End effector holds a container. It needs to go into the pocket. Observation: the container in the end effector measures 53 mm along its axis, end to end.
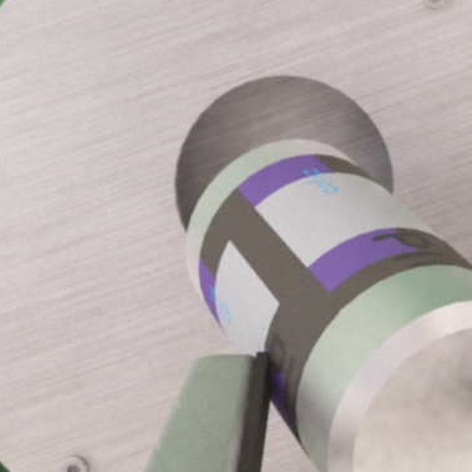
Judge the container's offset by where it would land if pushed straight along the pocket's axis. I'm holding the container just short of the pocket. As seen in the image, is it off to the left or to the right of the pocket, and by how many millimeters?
To the right, 0.9 mm

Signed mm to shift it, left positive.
0.9 mm

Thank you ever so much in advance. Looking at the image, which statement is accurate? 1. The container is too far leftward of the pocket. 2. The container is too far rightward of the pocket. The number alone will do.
2

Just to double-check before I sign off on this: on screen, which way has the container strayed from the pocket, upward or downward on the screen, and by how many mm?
Downward, 4.1 mm

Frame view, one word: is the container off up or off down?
down

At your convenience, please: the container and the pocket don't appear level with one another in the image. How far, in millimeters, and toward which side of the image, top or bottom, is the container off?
Toward the bottom, 4.1 mm

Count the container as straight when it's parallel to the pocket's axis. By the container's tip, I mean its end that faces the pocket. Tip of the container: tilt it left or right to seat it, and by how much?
Right by 27°

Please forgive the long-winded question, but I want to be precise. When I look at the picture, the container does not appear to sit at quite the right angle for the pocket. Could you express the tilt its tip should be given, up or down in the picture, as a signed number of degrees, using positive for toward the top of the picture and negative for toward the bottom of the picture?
-17°

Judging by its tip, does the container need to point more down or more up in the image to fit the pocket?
down
